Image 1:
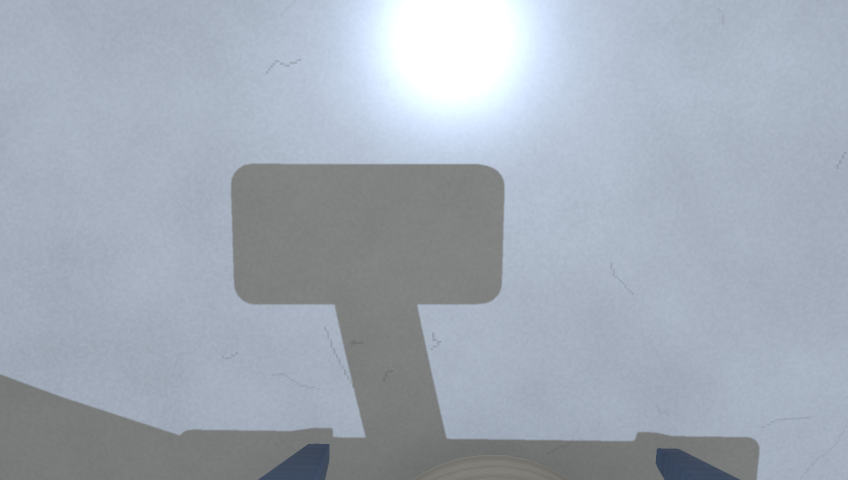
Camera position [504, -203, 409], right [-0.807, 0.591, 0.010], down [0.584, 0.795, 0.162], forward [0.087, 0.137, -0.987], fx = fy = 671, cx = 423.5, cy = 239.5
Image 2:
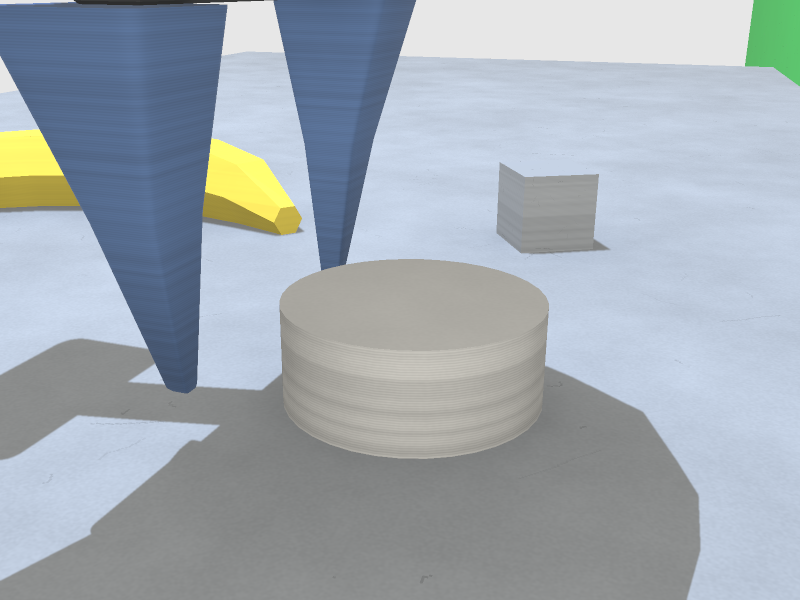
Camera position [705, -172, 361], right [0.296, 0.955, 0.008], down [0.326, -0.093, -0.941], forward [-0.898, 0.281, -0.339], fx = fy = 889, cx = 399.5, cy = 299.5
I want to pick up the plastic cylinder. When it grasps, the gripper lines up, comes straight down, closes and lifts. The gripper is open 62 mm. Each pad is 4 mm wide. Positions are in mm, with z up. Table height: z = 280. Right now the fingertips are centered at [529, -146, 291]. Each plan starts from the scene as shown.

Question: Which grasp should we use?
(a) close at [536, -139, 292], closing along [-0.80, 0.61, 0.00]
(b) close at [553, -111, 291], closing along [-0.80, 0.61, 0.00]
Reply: (b)
